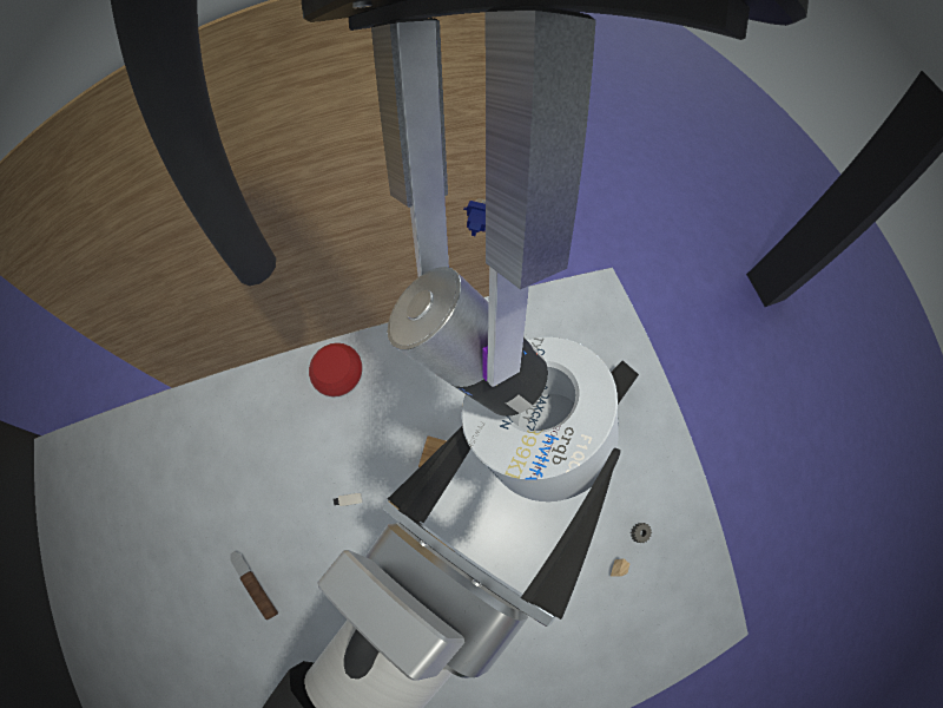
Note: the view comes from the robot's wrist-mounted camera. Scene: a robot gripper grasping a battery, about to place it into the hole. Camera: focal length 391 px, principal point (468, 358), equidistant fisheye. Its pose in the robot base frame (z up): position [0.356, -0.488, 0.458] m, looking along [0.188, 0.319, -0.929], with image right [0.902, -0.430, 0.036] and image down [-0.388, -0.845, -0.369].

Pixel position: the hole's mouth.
(538, 395)
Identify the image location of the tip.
(514, 381)
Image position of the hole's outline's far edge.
(526, 368)
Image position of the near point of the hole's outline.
(552, 425)
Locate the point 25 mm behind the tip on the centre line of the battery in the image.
(482, 355)
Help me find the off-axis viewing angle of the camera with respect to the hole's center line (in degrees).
31°
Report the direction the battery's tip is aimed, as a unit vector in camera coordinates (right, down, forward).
[0.59, 0.45, 0.67]
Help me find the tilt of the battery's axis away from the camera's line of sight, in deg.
41°
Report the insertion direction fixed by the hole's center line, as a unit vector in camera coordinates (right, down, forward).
[0.34, 0.55, 0.76]
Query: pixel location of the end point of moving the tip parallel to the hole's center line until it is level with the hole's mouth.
(522, 396)
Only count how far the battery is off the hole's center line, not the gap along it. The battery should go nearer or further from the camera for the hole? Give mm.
Nearer, 3 mm.
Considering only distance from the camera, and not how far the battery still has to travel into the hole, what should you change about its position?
Move it closer to the camera
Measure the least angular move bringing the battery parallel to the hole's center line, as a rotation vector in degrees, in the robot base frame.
[6, 15, -4]
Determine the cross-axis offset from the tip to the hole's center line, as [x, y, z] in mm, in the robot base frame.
[6.5, -3.2, 3.0]
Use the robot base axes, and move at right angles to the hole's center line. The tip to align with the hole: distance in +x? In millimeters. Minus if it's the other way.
7
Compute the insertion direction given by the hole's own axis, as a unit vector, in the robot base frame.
[0.24, -0.37, -0.90]
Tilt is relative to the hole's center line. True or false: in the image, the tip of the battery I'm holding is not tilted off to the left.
True
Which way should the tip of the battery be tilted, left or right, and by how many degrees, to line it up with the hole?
Left, 16 degrees
